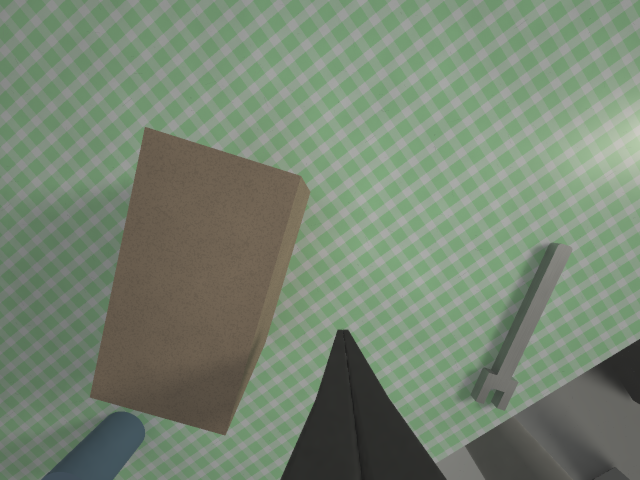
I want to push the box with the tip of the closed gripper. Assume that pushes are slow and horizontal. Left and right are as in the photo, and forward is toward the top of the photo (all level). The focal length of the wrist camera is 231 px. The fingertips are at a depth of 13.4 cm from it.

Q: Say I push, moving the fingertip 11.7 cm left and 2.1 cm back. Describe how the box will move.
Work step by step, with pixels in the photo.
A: The push goes from (342, 335) to (146, 368).
In the photo, it goes mostly left.
The center of mass is at (225, 271). Projected to the push's height, it's at (193, 291).
The push's line passes below the center of mass.
Pushing left, below the center of mass, turns it clockwise.
Answer: It slides, and turns clockwise by about 35° (seen from above).

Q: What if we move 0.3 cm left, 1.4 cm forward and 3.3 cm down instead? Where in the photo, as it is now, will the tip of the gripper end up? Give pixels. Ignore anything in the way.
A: (334, 292)

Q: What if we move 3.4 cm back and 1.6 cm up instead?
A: (344, 413)

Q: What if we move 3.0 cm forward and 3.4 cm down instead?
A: (338, 270)

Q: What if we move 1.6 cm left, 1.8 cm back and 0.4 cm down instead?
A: (314, 359)

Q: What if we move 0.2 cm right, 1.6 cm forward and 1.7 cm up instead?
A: (348, 323)

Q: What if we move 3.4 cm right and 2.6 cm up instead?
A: (419, 365)

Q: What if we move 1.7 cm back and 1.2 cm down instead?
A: (340, 350)

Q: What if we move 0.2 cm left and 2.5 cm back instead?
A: (339, 375)
